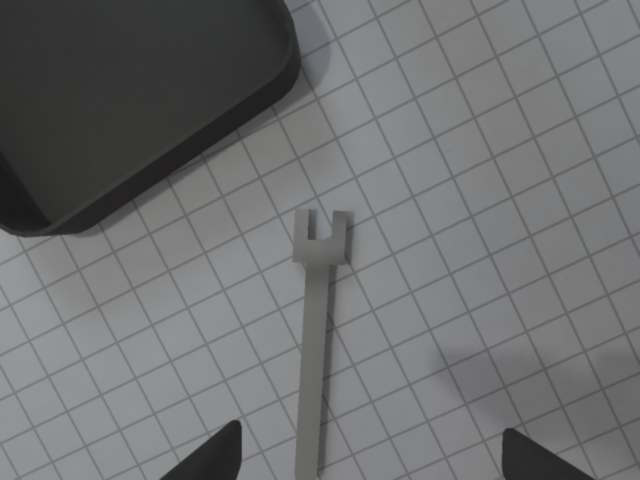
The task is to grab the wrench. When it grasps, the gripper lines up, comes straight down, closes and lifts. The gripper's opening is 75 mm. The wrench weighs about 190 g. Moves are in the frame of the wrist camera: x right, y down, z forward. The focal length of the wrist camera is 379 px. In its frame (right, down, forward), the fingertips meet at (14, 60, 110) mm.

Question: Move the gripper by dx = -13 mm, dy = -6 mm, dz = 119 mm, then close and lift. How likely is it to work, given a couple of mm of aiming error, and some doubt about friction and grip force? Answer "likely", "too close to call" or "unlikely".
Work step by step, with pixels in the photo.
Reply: Open fingertips: (260, 328) and (385, 330)
Their height above the table: 15 mm
Way in: clear.
Between the pads: nothing. They close 7 mm short of it.
Answer: unlikely

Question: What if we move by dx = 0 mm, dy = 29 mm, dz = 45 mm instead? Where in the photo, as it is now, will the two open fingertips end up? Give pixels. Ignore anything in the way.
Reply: (264, 454) and (448, 460)

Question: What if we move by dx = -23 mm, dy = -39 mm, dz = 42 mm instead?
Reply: (206, 290) and (393, 293)
